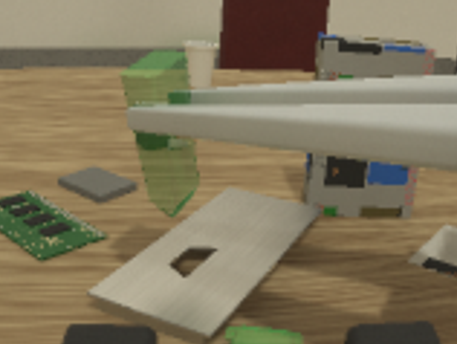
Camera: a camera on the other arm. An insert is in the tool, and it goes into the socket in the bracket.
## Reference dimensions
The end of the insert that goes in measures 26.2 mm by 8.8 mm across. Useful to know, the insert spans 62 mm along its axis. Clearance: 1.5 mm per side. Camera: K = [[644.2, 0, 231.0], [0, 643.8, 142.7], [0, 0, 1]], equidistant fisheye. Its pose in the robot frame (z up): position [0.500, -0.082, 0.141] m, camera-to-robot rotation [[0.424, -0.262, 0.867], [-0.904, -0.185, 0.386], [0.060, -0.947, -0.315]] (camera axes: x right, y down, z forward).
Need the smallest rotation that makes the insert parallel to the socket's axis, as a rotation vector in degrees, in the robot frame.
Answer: [4, 12, 0]

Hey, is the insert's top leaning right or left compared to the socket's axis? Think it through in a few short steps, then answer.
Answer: Tip at (177, 207)
50 mm back along its center line: (158, 92)
If it were straight, that would be at (181, 85)
The difference has a component of 21.7 px left
At about 2.68 px/mm, that's 21.7 / 2.68 = 8.1 mm
Its top leans asin(8.1 / 50) = 9° that way, so its tip points right
Answer: left

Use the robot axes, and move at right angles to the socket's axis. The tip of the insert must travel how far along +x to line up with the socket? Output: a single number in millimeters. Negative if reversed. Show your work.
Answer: Move right ≈ 6.4 mm, along [0.47, -0.88, 0.00]
Move farther from the camera ≈ 3.9 mm, along [0.88, 0.47, 0.00]
x: 6.4 × 0.47 + 3.9 × 0.88 = 6.4 mm
Answer: 6.4

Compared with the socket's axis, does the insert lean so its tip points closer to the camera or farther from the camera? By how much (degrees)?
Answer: 9 degrees farther

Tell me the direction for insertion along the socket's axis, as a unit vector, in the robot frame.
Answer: [0.00, 0.00, -1.00]

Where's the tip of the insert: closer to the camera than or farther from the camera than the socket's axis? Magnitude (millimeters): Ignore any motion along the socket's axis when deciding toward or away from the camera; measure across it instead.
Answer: Unclear from this view: probably between 13.0 mm closer and 2.0 mm closer. I'd look again from closer, or from another side.

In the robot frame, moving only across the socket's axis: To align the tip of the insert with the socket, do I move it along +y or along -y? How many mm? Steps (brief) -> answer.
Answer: Move right ≈ 6.4 mm, along [0.47, -0.88, 0.00]
Move farther from the camera ≈ 3.9 mm, along [0.88, 0.47, 0.00]
y: 6.4 × -0.88 + 3.9 × 0.47 = -3.8 mm
Answer: 3.8 mm -y

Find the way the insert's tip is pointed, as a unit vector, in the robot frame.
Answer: [0.21, -0.07, -0.98]

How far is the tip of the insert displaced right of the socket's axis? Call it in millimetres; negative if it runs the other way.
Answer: -6.4

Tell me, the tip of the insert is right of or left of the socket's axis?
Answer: left

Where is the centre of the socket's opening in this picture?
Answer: (190, 259)

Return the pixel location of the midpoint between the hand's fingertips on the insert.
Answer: (151, 109)

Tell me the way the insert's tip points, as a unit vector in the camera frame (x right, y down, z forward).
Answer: [0.09, 0.88, 0.46]

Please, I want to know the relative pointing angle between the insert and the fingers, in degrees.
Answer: 85

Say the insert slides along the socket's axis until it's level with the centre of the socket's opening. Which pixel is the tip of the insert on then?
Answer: (175, 263)
